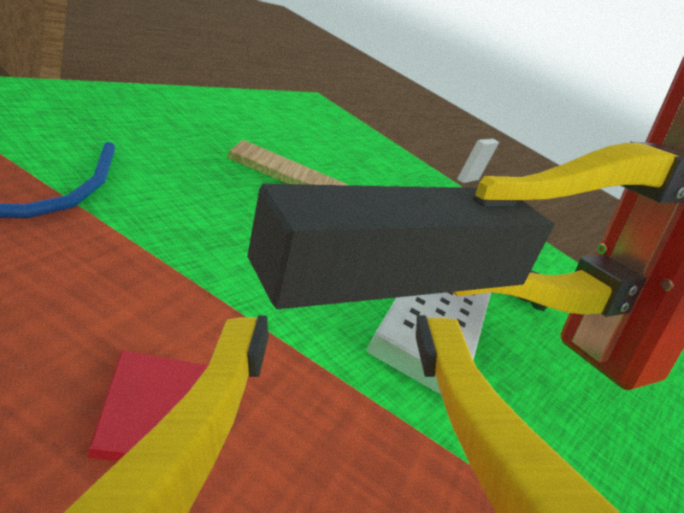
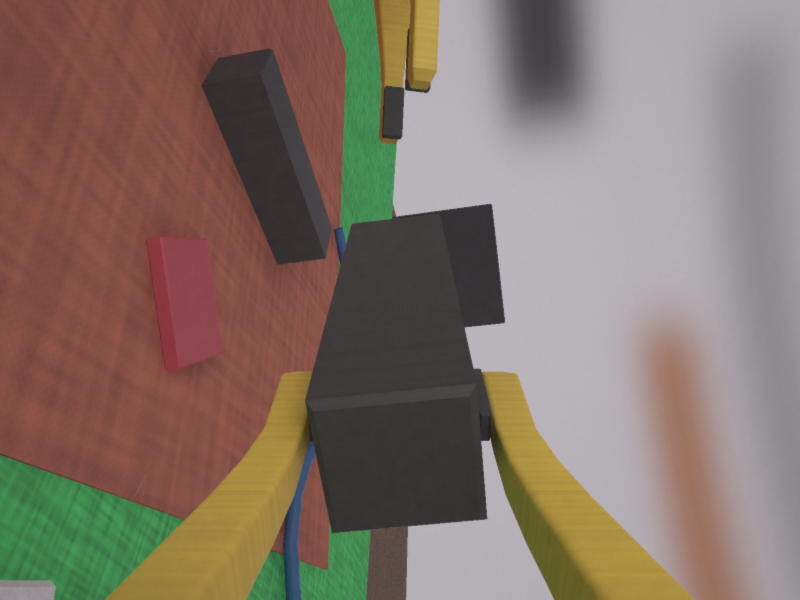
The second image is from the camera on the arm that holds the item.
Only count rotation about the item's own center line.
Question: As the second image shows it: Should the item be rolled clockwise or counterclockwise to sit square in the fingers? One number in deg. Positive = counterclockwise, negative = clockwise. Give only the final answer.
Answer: -6.6
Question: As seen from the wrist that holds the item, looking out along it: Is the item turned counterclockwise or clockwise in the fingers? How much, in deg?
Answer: 6.6 degrees counterclockwise
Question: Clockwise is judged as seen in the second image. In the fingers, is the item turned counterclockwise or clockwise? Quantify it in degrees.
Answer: 6.6 degrees counterclockwise
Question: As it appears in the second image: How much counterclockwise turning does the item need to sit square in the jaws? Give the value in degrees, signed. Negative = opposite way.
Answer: -6.6
